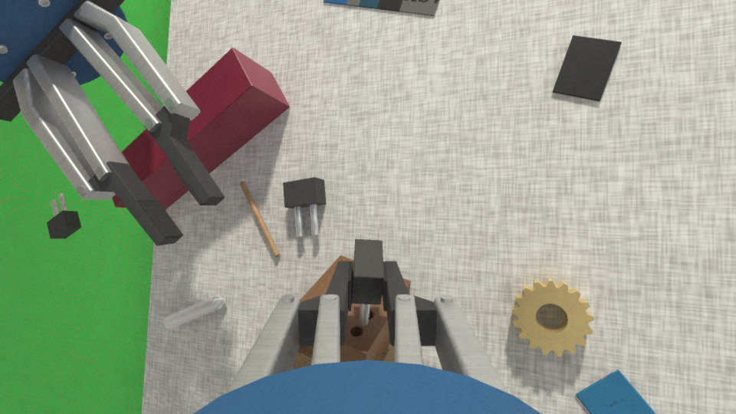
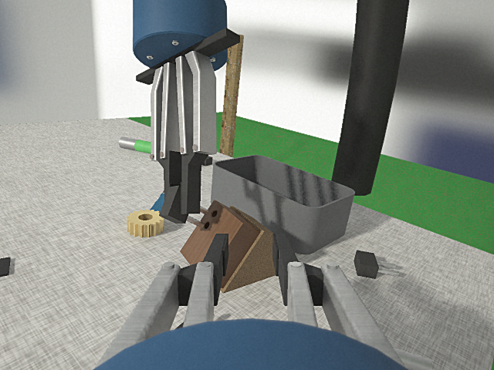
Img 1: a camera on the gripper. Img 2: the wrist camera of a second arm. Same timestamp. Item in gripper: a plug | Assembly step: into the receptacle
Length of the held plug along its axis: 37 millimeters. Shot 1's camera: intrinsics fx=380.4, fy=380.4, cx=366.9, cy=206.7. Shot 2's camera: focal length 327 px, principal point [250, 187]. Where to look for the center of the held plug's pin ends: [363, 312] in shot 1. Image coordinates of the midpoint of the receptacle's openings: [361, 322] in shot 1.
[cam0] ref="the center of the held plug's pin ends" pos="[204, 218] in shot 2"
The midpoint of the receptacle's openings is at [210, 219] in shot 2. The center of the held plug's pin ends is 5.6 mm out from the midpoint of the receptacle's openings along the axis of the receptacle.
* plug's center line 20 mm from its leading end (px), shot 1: [366, 284]
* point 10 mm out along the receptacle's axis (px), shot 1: [362, 308]
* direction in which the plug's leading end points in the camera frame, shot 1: [-0.07, 0.82, 0.57]
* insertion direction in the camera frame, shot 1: [-0.02, 0.84, 0.55]
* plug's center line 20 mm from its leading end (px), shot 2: [186, 209]
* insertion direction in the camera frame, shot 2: [0.62, 0.42, 0.66]
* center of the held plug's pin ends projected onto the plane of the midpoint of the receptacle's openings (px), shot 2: [209, 221]
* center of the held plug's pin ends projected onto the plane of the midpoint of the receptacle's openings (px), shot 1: [363, 319]

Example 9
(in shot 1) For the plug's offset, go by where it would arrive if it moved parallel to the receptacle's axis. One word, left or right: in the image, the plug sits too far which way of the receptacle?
right

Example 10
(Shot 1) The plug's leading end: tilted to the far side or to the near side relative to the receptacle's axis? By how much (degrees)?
2° to the far side

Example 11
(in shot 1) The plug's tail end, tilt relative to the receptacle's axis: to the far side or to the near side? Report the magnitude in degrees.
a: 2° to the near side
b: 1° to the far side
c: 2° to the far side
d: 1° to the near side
a

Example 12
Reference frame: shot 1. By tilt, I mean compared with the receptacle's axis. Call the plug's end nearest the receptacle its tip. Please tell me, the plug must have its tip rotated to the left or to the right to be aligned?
To the right.

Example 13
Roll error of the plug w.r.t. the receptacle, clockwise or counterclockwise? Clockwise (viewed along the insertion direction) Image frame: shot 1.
counterclockwise

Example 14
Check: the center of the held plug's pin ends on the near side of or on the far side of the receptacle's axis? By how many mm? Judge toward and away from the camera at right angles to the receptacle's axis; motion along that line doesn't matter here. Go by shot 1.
1.6 mm to the far side

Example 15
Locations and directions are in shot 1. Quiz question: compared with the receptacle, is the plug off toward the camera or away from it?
Away from it

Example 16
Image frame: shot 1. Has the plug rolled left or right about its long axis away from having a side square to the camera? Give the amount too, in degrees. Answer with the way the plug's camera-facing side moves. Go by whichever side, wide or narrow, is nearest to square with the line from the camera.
4° right

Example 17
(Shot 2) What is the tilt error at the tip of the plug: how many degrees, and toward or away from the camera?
3° toward the camera

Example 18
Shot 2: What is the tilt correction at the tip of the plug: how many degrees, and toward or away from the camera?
3° away from the camera
